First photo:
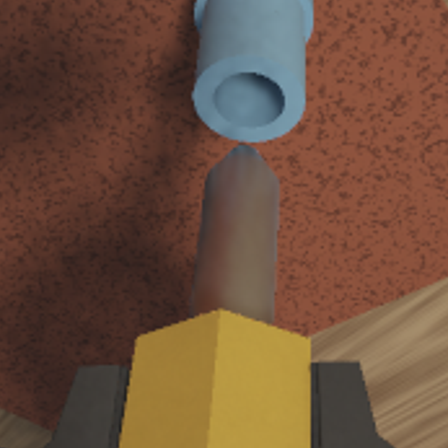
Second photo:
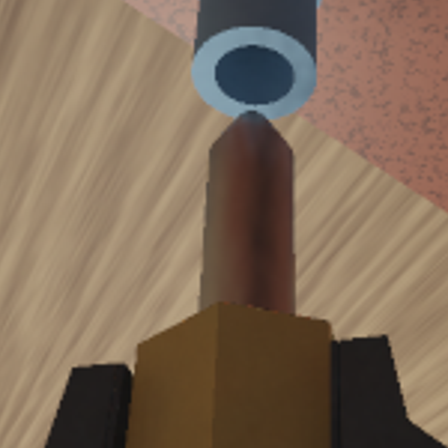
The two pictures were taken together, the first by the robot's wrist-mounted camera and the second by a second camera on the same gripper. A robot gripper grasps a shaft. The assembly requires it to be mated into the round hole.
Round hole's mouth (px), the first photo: (249, 101)
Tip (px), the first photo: (244, 154)
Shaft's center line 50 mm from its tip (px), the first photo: (227, 368)
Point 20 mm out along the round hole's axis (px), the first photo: (245, 168)
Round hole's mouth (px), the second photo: (254, 76)
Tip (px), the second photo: (252, 121)
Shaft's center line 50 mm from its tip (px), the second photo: (245, 366)
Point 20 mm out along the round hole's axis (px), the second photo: (250, 153)
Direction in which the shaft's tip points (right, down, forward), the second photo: [-0.05, -0.78, 0.62]
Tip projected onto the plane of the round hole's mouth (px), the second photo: (254, 68)
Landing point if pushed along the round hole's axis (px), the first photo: (247, 108)
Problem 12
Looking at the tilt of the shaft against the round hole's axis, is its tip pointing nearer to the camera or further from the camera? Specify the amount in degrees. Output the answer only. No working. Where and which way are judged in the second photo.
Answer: 0°
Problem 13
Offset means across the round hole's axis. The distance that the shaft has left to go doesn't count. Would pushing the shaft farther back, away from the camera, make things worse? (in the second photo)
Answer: No
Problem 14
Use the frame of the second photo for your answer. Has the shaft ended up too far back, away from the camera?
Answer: No
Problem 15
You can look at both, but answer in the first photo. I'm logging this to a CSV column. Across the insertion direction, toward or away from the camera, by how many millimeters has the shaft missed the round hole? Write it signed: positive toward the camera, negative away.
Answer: -2.0
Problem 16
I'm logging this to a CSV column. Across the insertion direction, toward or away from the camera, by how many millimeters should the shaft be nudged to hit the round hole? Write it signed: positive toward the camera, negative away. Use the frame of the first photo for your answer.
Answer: 2.0
